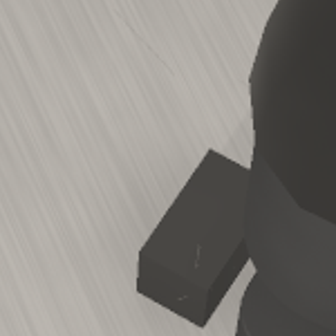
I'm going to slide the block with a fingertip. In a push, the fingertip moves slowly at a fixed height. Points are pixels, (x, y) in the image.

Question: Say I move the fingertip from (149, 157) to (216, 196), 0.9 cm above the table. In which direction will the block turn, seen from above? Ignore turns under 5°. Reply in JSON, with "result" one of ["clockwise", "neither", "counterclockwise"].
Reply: {"result": "clockwise"}

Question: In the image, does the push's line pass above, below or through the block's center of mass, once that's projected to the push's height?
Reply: Above it

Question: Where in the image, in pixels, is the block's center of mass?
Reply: (206, 238)

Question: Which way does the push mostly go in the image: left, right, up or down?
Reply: right
